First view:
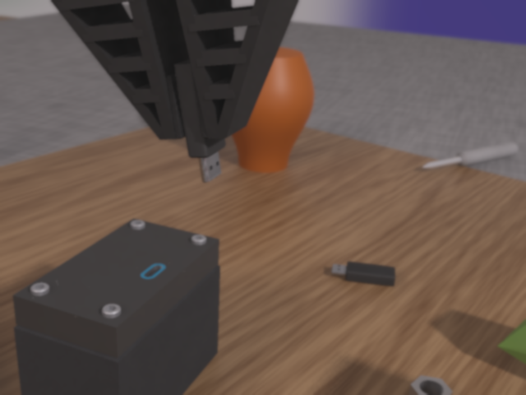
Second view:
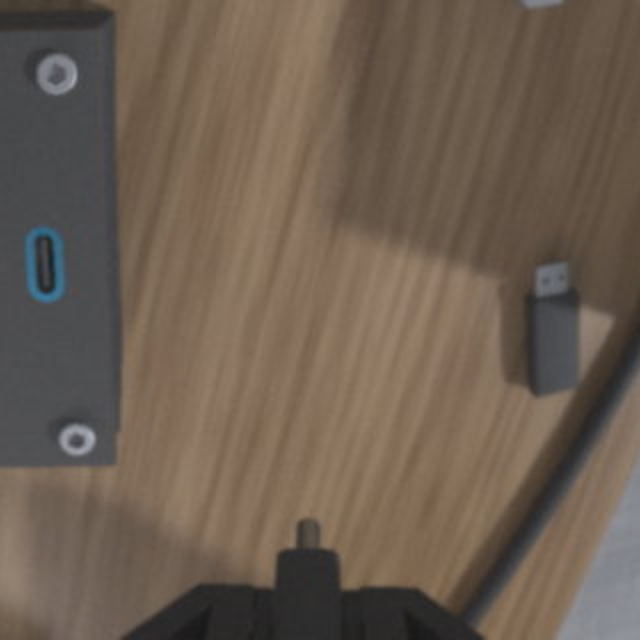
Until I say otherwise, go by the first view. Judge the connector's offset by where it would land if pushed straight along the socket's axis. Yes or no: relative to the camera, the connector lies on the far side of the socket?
No
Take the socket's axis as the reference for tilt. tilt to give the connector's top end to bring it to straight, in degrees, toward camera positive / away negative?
+4.9°
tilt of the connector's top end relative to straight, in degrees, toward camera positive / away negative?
-4.9°
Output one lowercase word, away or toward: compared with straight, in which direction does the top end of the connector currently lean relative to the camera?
away
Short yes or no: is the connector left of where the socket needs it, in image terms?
No
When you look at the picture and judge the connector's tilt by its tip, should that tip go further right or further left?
The tip should go further left.
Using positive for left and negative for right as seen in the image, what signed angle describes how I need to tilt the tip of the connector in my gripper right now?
9.6°
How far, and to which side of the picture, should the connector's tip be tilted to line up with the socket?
9.6° to the left
